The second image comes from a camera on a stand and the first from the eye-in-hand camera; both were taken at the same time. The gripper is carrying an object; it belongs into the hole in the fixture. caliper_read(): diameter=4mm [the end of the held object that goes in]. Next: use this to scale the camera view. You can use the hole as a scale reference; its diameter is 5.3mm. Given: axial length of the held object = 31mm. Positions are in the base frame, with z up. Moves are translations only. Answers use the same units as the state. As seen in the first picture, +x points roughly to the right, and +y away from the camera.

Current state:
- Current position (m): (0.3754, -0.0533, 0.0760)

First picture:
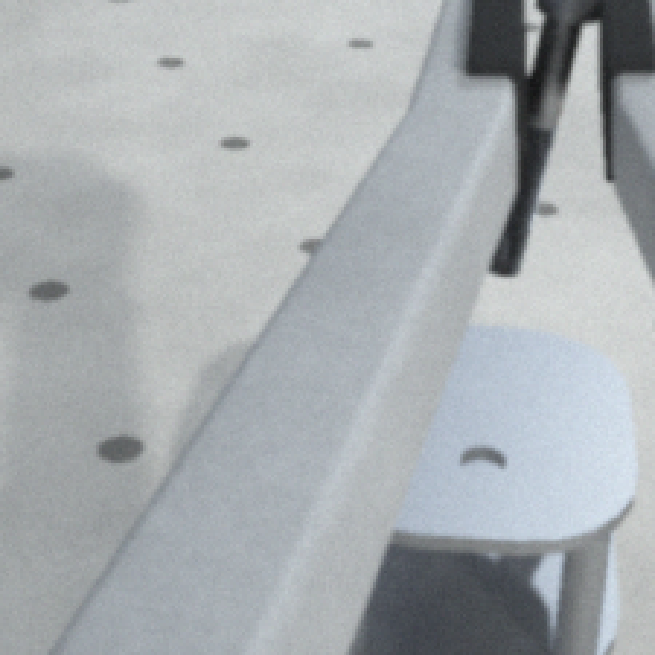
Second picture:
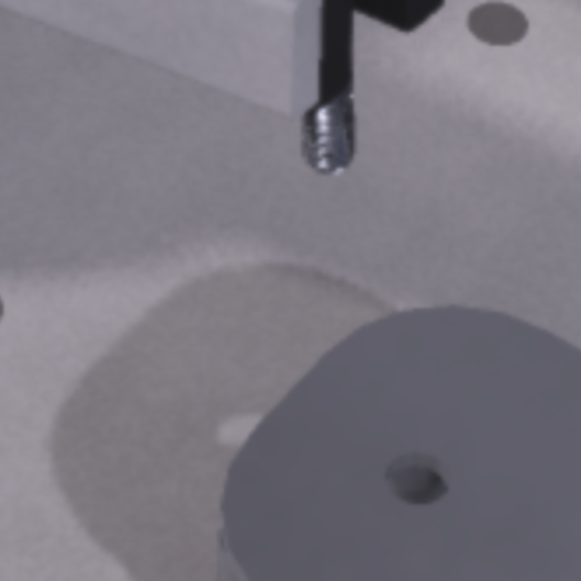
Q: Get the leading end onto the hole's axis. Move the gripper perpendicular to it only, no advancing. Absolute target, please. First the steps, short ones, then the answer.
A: Now at (0.3754, -0.0533, 0.0760)
Move by (0.0012, 0.0112, 0.0000)
x: 0.3754 + 0.0012 = 0.3766
y: -0.0533 + 0.0112 = -0.0421
z: 0.0760 + 0.0000 = 0.0760
Answer: (0.3766, -0.0421, 0.0760)
